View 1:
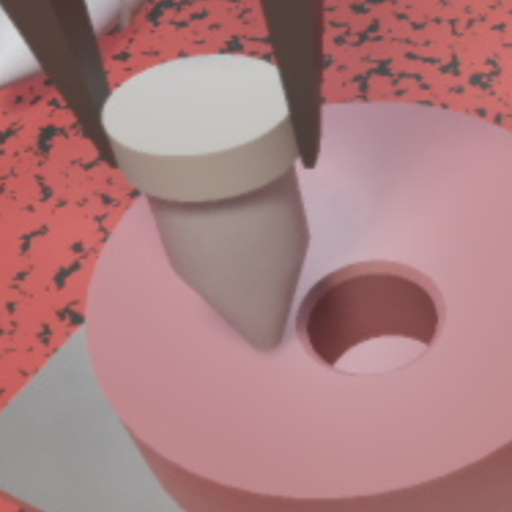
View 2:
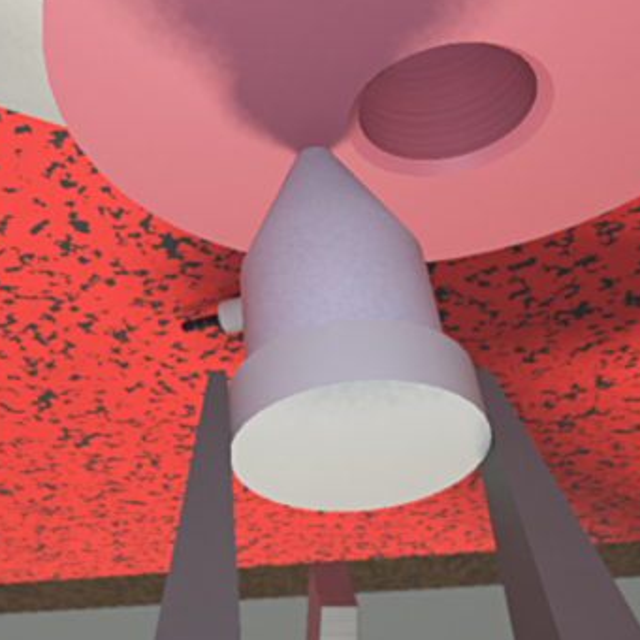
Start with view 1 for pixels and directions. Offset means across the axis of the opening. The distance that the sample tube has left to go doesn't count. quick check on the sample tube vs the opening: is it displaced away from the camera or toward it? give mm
toward the camera, 1 mm
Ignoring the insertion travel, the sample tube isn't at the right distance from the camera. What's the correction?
Move it farther from the camera.
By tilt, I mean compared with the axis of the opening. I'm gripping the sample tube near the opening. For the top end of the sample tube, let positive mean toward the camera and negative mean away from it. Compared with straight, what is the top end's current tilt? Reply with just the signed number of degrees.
-9
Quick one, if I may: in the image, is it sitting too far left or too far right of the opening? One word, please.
left
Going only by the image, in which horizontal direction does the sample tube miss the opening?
Leftward
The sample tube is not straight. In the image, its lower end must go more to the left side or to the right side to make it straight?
right
